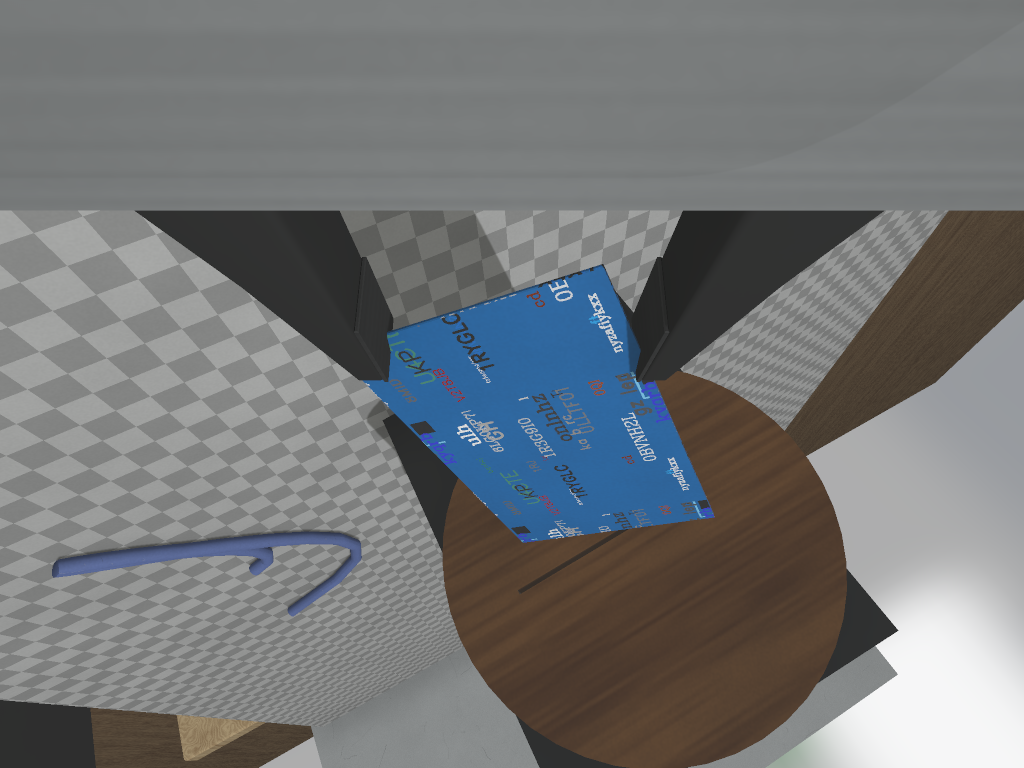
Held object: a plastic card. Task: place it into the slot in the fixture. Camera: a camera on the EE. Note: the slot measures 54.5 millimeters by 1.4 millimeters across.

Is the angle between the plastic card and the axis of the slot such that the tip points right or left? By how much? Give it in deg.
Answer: 16° right
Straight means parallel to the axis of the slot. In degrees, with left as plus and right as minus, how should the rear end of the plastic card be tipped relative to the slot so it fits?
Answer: -16°
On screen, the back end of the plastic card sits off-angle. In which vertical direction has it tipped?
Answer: Up
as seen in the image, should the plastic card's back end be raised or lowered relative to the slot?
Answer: it should be lowered.
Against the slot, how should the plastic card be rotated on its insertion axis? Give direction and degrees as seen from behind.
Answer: Anticlockwise 29°
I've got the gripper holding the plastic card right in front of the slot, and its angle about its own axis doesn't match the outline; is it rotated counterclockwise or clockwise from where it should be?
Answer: It's rotated 29° clockwise from where it should be.
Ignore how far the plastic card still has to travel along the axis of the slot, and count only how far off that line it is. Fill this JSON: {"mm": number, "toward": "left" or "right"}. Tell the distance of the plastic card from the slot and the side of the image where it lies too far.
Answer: {"mm": 4.7, "toward": "right"}
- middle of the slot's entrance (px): [598, 544]
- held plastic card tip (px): [612, 529]
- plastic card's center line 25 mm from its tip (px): [579, 484]
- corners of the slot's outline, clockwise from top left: [520, 588], [671, 497], [674, 501], [522, 592]
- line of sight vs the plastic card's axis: 31°
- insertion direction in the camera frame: [0.18, 0.47, 0.86]
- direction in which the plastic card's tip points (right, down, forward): [0.43, 0.61, 0.66]
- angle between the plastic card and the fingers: 34°
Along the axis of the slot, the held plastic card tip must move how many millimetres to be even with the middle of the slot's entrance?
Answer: Hard to tell when looking along the axis: roughly 3 to 22 mm. A look from the side would help.
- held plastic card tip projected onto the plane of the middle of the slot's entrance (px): [614, 542]
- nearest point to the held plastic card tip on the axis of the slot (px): [595, 532]
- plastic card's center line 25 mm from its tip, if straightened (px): [609, 503]
